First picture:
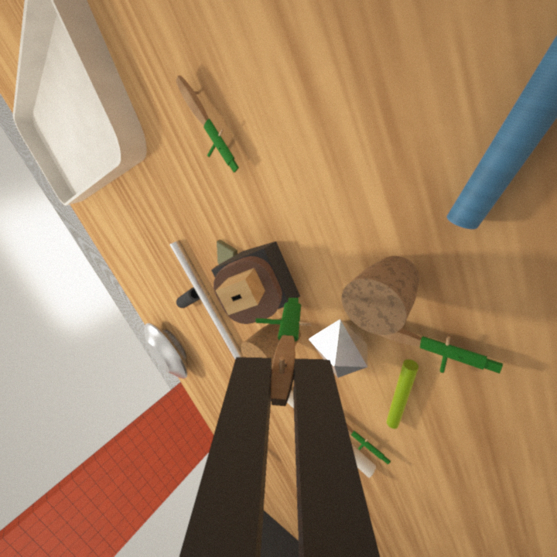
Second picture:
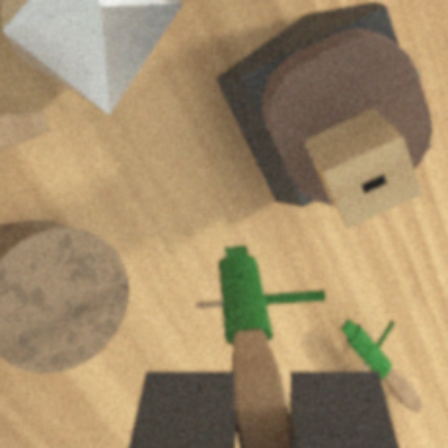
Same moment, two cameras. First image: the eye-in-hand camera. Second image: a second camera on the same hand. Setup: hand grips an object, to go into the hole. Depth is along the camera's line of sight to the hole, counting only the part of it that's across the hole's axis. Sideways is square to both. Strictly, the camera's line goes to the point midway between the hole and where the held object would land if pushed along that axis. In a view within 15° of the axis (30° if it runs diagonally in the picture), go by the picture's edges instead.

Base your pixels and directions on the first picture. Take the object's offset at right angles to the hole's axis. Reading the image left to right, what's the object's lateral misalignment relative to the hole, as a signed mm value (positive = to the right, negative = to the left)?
+23 mm
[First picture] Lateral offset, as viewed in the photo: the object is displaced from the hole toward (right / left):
Right
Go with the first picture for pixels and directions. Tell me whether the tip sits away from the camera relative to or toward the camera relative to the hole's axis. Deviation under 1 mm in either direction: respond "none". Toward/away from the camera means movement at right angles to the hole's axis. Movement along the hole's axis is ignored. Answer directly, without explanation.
toward
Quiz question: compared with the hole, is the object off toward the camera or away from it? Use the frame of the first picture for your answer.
Toward it
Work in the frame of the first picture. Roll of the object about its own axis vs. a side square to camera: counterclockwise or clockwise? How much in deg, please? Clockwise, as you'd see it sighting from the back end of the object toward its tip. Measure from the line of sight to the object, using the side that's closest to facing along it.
Hard to tell from this view: somewhere between 10.0 degrees clockwise and 22.0 degrees counterclockwise. I'd look again from closer, or from another side.
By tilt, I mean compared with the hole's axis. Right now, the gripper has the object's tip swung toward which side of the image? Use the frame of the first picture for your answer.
Left
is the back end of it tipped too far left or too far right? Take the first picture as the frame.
right
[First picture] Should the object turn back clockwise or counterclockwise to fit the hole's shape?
counterclockwise
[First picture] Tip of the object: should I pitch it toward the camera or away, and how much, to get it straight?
Away, 2.7°
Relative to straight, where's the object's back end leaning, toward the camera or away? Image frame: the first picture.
It's leaning away from the camera.
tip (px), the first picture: [293, 299]
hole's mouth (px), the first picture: [236, 297]
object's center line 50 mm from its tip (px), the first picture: [279, 397]
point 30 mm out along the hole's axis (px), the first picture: [212, 330]
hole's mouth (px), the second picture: [374, 184]
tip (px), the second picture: [235, 249]
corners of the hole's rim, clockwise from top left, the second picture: [361, 184], [383, 174], [386, 183], [364, 193]
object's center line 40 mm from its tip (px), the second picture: [259, 406]
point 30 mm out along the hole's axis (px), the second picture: [436, 266]
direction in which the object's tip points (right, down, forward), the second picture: [-0.10, -0.39, 0.92]
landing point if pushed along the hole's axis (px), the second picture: [230, 221]
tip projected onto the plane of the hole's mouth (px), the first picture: [296, 289]
